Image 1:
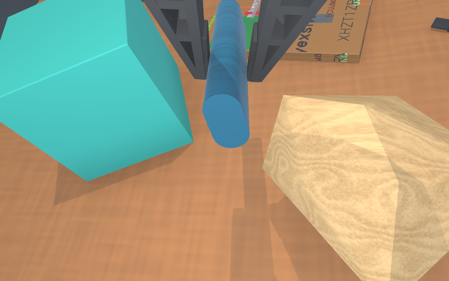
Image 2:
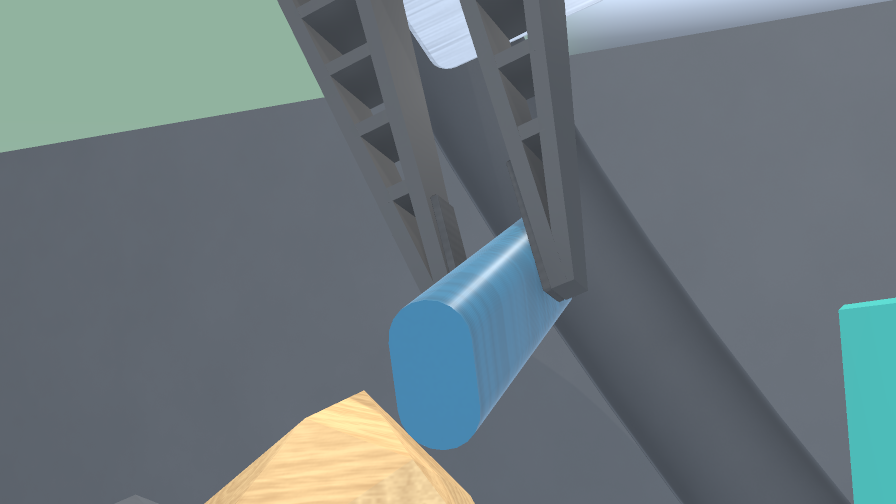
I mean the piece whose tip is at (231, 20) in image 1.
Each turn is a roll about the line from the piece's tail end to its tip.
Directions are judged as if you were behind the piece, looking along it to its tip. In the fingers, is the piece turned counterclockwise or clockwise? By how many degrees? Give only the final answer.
counterclockwise, 19°
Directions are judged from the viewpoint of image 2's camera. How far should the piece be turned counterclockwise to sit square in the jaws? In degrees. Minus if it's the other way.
19
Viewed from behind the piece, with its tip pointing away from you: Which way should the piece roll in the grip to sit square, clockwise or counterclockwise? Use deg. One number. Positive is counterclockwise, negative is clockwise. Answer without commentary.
-19
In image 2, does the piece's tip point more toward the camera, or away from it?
toward
